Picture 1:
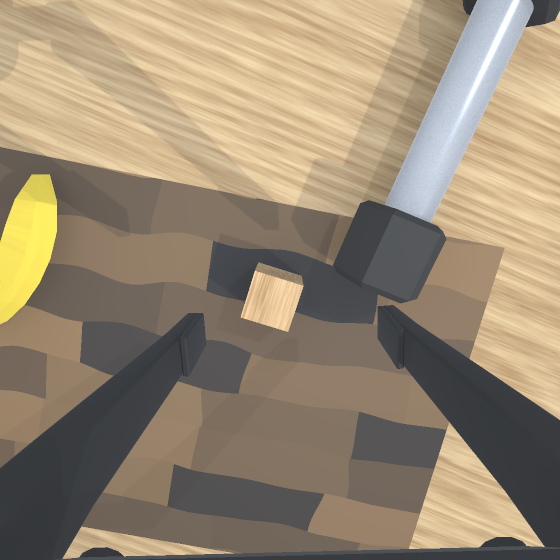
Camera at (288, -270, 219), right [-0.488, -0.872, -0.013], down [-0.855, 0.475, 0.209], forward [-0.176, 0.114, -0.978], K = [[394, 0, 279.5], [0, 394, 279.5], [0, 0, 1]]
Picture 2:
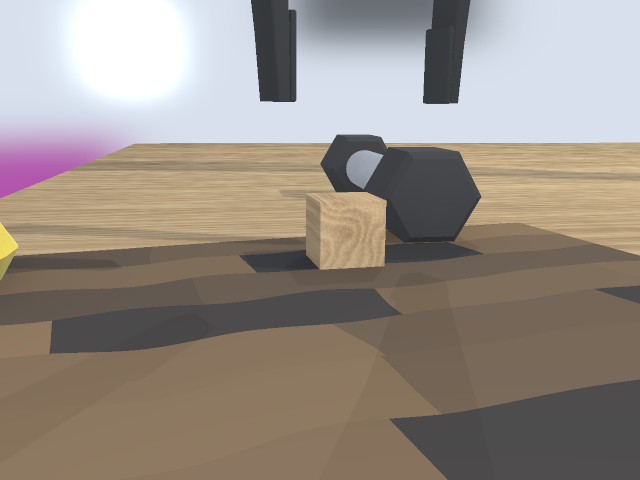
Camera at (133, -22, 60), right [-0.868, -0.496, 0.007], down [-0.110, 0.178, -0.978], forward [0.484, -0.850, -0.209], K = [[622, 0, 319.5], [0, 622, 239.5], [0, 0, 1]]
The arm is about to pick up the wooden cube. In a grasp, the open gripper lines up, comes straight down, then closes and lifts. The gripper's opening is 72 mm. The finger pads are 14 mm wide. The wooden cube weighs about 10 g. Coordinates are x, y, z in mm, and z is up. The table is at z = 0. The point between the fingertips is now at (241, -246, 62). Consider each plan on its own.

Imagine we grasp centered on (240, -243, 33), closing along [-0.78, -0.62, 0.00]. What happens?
The fingers miss it, and close on air.

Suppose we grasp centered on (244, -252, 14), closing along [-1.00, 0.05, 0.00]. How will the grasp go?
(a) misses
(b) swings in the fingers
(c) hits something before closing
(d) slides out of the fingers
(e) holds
d

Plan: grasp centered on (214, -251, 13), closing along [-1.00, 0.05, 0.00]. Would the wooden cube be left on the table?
Yes.

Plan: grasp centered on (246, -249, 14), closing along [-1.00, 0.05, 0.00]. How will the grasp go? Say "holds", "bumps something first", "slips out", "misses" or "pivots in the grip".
slips out

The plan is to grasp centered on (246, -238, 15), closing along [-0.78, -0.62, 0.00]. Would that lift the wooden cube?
Yes.

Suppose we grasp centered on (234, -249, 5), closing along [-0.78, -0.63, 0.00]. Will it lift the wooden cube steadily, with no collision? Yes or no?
Yes

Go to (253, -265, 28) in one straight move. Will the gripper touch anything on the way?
Yes.

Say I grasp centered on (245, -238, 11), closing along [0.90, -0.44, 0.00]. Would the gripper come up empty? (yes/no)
no

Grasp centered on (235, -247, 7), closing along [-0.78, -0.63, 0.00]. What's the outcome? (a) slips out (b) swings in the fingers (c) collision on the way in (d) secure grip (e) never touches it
d

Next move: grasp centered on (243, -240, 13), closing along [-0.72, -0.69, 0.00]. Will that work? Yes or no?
Yes

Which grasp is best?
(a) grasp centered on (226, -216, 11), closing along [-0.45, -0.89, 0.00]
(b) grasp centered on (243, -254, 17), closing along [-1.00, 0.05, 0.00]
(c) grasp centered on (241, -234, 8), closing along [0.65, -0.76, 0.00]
(c)

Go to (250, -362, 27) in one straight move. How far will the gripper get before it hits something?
About 96 mm
